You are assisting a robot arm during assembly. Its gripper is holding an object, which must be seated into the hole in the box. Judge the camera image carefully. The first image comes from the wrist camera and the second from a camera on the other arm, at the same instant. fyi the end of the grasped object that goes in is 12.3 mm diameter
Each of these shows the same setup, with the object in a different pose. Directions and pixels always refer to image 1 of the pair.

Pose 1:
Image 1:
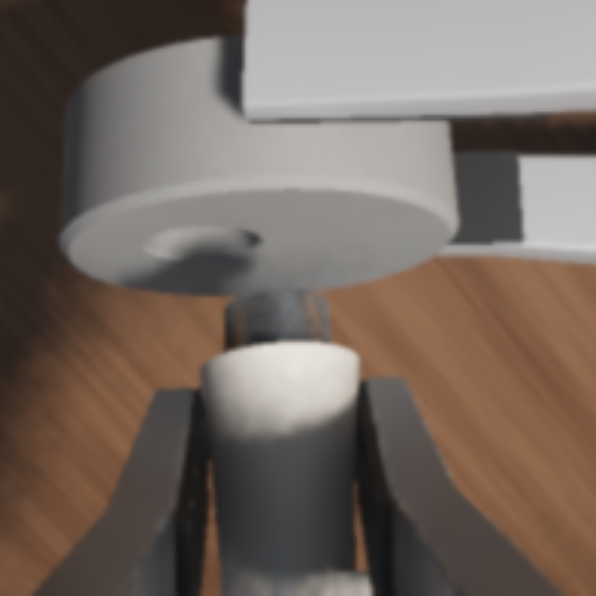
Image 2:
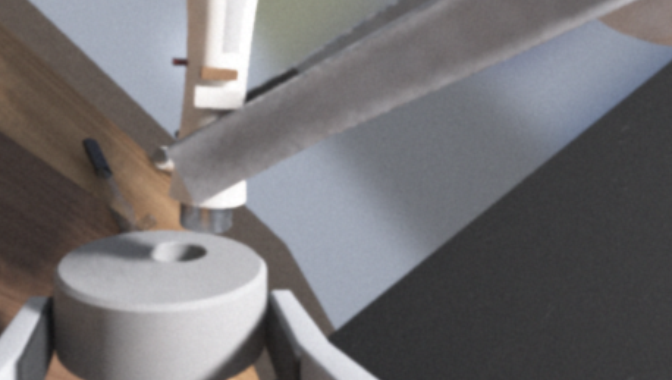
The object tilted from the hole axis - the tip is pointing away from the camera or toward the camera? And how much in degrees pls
Away, 4 degrees
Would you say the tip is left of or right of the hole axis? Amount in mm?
Right, 8.6 mm
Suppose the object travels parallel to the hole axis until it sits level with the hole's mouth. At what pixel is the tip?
[273, 224]

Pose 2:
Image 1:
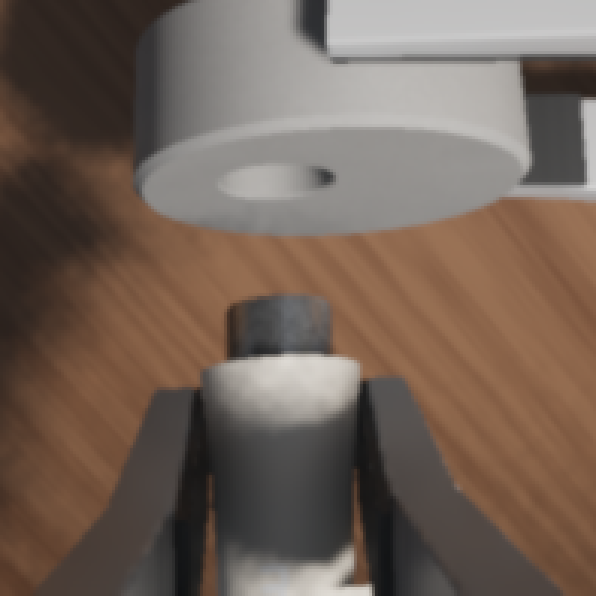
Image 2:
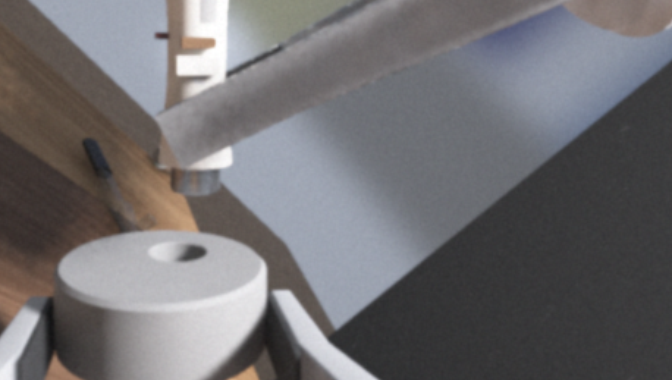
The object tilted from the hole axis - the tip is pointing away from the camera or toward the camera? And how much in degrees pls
0 degrees
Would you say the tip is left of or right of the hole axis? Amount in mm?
Left, 0.2 mm
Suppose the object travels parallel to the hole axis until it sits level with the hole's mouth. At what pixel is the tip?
[275, 172]

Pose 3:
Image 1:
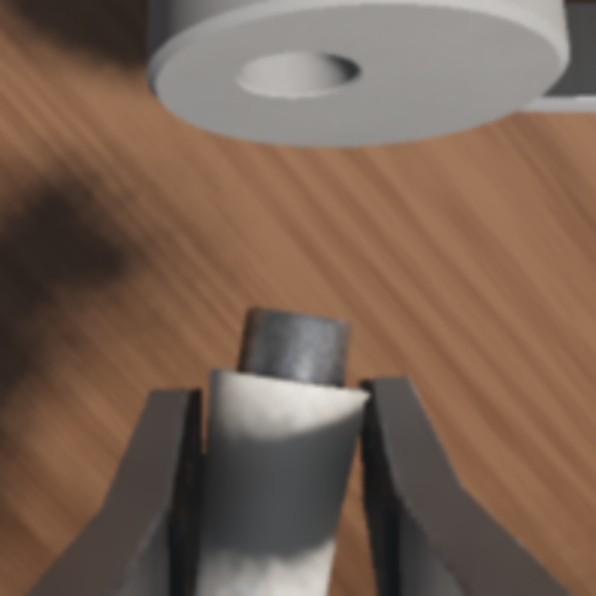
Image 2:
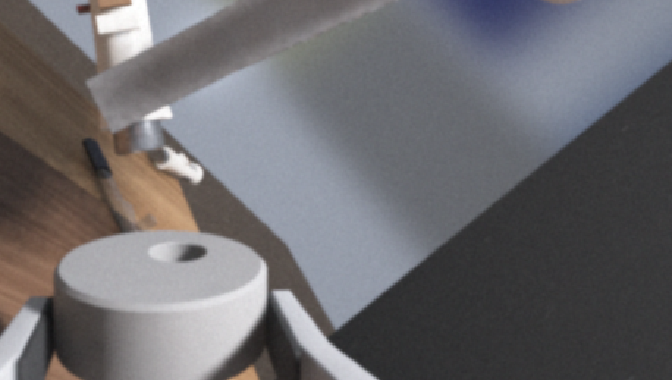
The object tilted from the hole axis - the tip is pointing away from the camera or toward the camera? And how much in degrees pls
Toward, 10 degrees
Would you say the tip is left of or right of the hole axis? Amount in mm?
Left, 0.8 mm
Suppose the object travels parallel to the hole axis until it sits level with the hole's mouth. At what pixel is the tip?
[293, 103]

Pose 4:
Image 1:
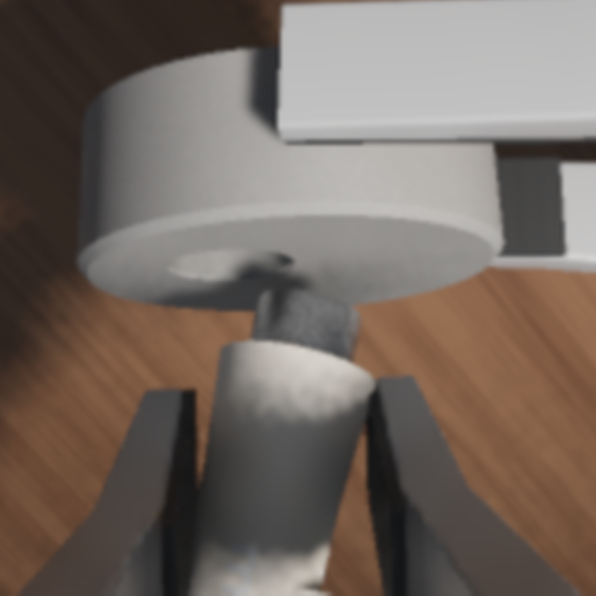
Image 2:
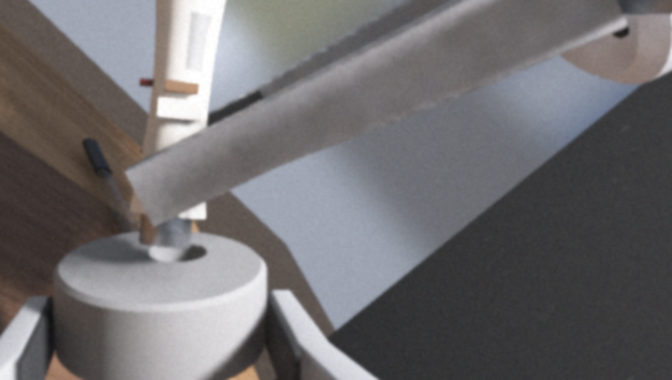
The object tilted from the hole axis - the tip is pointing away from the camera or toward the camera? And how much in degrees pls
Away, 5 degrees
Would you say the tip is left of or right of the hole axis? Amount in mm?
Right, 9.2 mm
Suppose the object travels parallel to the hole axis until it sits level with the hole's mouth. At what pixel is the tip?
[309, 266]
